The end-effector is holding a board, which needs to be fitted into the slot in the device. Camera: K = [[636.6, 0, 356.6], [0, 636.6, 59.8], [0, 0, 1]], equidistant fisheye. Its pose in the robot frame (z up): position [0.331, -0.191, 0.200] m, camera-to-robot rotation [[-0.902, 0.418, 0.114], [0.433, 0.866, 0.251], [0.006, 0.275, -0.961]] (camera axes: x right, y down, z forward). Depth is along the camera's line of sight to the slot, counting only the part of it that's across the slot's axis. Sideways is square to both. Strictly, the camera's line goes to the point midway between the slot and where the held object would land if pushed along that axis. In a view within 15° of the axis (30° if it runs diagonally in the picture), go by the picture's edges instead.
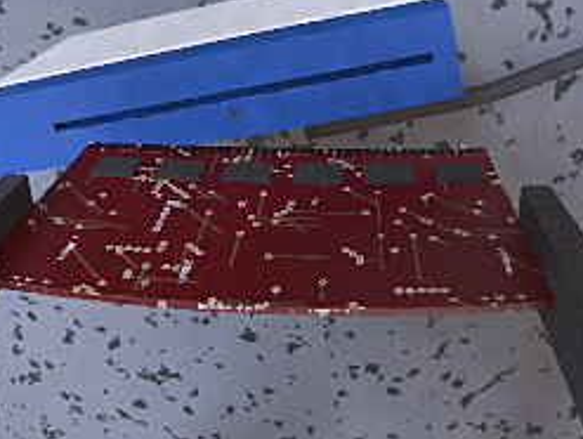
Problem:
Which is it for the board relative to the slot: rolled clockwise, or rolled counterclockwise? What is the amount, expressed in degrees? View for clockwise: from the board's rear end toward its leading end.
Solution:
clockwise, 12 degrees

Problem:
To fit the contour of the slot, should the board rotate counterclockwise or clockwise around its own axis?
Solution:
counterclockwise

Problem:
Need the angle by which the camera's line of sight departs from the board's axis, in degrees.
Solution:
25 degrees

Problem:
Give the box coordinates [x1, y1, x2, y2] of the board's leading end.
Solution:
[99, 141, 475, 154]

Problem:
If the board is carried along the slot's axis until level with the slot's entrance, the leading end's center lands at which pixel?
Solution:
[283, 145]

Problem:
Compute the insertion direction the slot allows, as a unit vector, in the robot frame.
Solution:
[0.00, 0.00, -1.00]

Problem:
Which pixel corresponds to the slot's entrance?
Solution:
[229, 96]

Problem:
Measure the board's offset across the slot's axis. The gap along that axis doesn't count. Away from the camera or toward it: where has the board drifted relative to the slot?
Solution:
Away from it

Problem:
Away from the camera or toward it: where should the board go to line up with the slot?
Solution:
Toward it

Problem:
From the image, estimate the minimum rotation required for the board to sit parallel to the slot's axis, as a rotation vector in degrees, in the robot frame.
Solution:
[0, 0, 0]

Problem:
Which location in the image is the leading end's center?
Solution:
[281, 150]

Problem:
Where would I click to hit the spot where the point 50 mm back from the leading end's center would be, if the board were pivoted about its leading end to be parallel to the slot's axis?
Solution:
[248, 285]

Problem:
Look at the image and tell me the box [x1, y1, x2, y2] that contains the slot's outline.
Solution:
[59, 55, 425, 131]

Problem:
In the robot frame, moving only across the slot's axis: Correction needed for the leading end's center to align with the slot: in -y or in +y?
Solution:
-y

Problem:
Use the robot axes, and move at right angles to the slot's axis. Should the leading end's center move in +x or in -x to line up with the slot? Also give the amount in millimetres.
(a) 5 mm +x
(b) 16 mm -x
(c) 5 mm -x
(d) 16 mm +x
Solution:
a

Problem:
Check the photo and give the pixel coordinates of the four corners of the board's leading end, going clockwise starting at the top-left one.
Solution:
[99, 141], [475, 147], [474, 154], [100, 148]

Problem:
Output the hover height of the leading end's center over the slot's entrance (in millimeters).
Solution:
3 mm

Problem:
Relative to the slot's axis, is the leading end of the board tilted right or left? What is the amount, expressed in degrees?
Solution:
0 degrees
